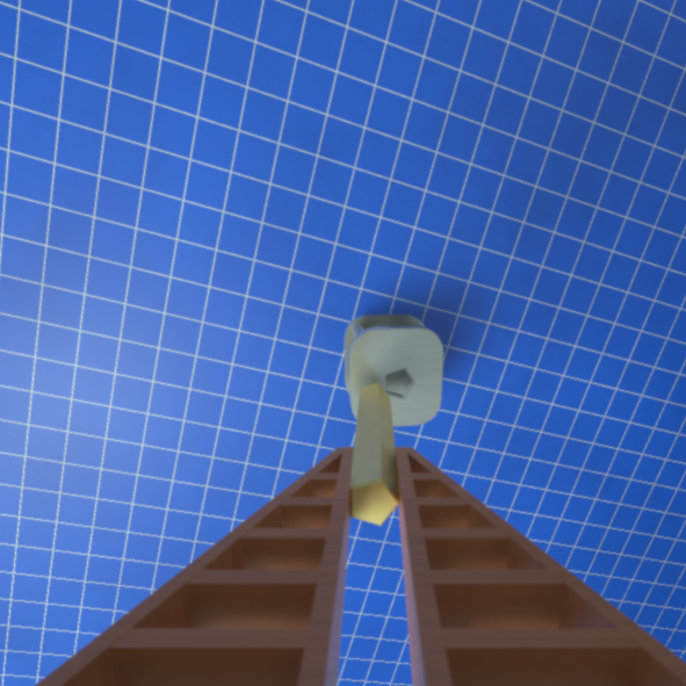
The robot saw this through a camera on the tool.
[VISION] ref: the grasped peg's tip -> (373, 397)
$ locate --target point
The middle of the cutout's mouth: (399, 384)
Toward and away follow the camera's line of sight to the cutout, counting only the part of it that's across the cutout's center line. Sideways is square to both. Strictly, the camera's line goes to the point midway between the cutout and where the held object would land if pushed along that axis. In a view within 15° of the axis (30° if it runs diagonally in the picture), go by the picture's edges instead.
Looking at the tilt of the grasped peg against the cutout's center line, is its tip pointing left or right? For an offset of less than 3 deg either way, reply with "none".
Right

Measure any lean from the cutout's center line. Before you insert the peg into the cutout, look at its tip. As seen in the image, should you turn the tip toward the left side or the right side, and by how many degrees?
The left side, 6.2 degrees

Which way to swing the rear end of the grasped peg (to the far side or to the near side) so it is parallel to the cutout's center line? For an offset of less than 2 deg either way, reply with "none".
Far side

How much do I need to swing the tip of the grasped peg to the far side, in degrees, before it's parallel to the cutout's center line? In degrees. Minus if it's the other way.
-5.6

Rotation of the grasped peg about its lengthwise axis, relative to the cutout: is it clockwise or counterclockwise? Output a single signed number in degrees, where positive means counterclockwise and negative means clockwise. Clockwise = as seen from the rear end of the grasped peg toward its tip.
0.0

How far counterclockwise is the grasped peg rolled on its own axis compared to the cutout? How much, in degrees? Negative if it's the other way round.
0.0
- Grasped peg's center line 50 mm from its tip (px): (373, 453)
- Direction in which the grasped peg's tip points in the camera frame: [0.00, -0.25, 0.97]
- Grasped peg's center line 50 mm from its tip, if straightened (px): (398, 460)
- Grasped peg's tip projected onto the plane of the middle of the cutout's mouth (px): (370, 389)
